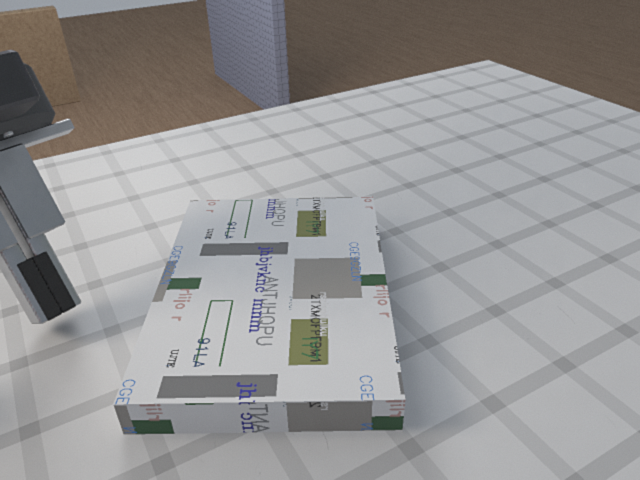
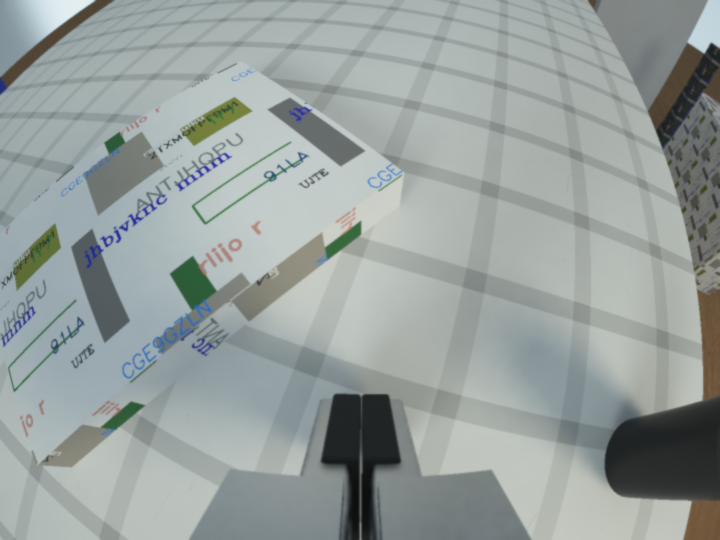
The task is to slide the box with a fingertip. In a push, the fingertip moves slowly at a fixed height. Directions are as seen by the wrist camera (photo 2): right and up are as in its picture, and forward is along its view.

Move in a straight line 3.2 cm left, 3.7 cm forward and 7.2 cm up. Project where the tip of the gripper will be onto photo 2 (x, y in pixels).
(277, 206)

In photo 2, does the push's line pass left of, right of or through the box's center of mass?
Right of it

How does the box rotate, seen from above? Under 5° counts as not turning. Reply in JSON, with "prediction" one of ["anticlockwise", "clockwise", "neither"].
{"prediction": "anticlockwise"}

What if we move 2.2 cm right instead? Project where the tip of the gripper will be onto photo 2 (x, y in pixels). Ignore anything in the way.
(435, 429)

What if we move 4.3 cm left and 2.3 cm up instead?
(213, 352)
